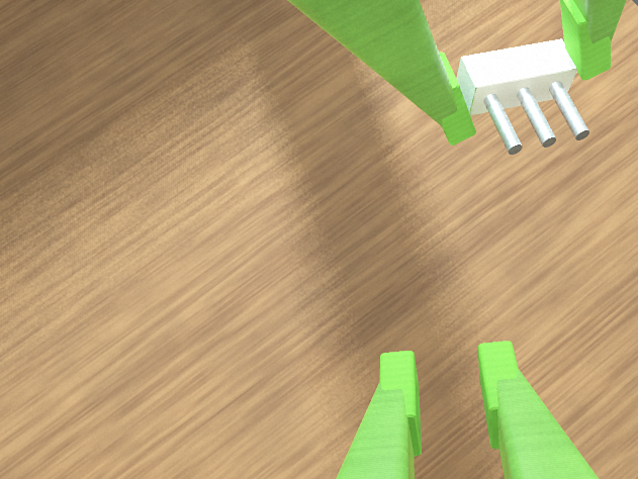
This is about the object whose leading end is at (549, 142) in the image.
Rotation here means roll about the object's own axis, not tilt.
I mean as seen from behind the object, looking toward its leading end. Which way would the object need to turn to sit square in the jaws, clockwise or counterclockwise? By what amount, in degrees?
24° clockwise

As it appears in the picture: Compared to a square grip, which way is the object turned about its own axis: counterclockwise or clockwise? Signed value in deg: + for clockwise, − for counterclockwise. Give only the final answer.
+24
